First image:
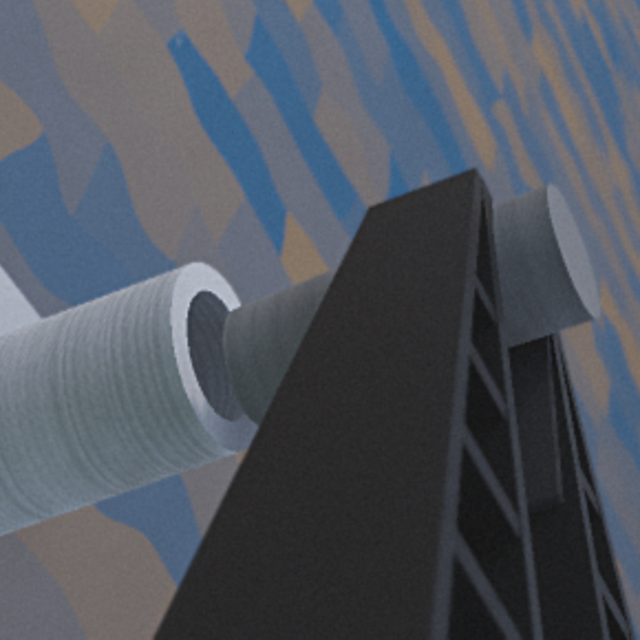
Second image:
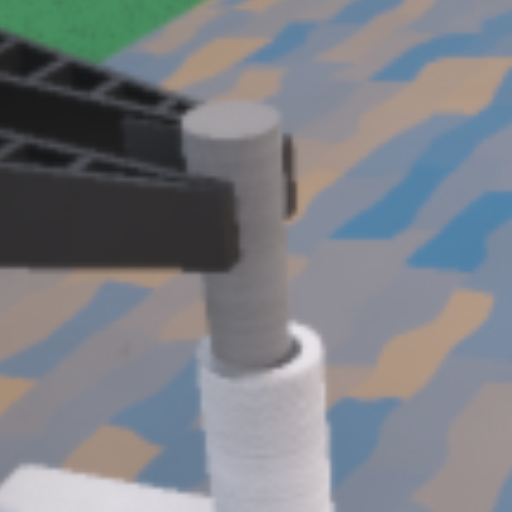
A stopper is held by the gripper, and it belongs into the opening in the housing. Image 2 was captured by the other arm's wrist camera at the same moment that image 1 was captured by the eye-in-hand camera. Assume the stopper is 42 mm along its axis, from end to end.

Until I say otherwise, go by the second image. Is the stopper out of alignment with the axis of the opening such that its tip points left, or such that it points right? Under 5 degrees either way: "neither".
neither
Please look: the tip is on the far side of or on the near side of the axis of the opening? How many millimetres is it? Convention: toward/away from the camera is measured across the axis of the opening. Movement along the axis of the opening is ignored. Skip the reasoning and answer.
3.2 mm to the near side
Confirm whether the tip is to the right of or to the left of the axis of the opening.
left
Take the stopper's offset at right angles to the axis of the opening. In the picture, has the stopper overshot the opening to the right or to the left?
It has overshot to the left.
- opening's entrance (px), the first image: [219, 354]
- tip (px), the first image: [251, 366]
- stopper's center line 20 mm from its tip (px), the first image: [402, 311]
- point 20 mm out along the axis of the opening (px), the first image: [371, 299]
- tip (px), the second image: [251, 346]
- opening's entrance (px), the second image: [259, 349]
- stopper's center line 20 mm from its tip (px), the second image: [242, 242]
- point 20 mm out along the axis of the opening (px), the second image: [250, 247]
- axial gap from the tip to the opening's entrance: 2.4 mm
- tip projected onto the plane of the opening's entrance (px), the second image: [252, 359]
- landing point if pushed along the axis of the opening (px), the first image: [233, 372]
